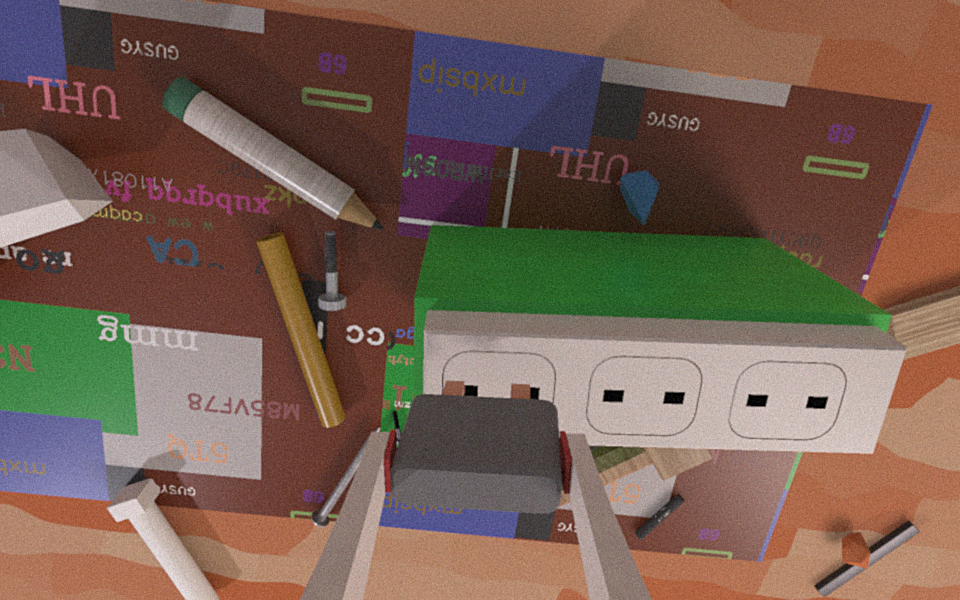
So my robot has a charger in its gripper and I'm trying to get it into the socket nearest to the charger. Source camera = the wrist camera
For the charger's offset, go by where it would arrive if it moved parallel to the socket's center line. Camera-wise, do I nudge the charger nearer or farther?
farther

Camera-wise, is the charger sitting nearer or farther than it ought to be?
nearer

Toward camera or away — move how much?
8 mm away from the camera.

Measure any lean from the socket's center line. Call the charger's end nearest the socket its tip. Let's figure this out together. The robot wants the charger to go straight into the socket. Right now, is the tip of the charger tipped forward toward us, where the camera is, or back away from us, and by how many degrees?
Forward toward us, 3.6 degrees.

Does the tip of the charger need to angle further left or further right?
Further left

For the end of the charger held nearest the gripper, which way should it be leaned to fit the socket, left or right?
right

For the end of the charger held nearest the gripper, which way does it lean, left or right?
left

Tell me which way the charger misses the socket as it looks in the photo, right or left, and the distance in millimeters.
Left, 3 millimeters

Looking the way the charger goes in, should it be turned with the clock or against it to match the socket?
With it

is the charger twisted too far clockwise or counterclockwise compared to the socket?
counterclockwise
